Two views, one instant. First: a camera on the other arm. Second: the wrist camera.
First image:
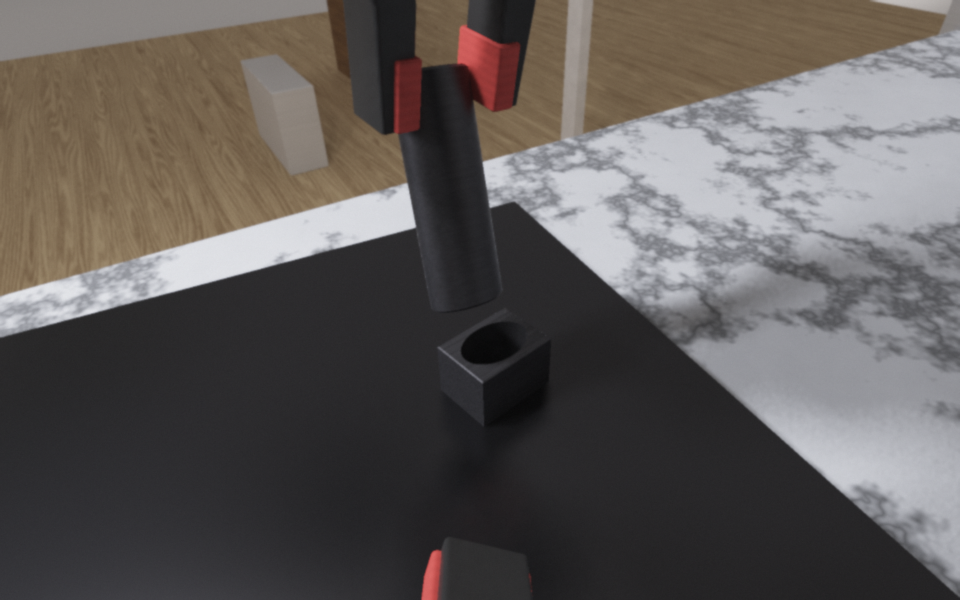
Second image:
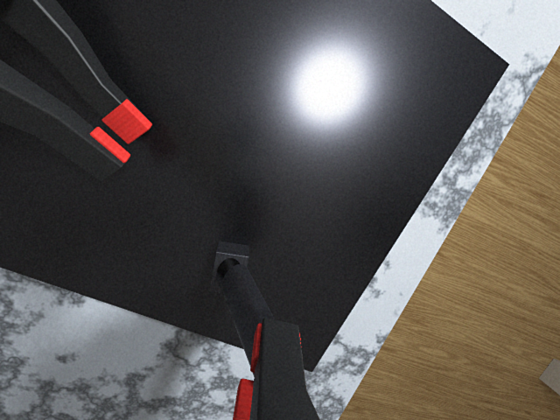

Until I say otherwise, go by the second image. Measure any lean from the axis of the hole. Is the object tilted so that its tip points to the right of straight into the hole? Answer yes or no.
no
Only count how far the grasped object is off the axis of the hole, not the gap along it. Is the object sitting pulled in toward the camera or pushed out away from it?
Pulled in toward the camera, 7.0 mm.
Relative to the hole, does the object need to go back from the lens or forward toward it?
Back from the lens, 7.0 mm.
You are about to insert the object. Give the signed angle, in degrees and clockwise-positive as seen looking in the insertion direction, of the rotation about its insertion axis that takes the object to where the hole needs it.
-3°
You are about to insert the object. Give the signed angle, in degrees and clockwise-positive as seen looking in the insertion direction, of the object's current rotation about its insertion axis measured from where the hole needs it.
+3°
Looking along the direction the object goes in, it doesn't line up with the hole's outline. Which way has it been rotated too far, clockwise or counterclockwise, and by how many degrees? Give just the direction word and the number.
clockwise 3
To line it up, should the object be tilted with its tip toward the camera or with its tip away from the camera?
Tilt it 10° with its tip away from the camera.
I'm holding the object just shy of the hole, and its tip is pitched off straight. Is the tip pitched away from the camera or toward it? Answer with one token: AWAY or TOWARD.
TOWARD
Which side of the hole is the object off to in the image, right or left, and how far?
Right, 4.2 mm
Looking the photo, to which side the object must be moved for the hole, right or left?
Left
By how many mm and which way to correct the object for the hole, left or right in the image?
4.2 mm left
